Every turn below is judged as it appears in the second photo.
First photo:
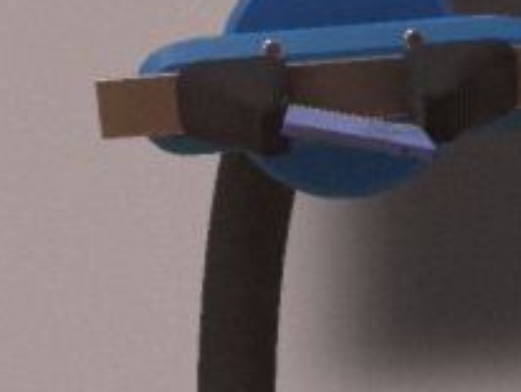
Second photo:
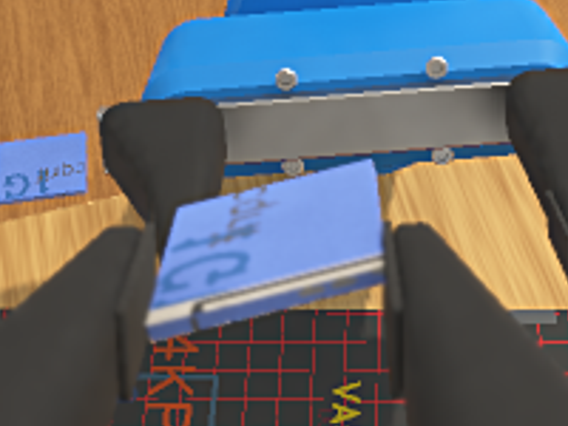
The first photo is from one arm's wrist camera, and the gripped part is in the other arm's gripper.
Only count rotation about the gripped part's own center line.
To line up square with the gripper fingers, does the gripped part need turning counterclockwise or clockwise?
clockwise
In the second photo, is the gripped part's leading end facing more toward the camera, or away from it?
away
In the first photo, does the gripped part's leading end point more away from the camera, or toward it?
toward
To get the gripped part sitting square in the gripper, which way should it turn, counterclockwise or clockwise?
clockwise
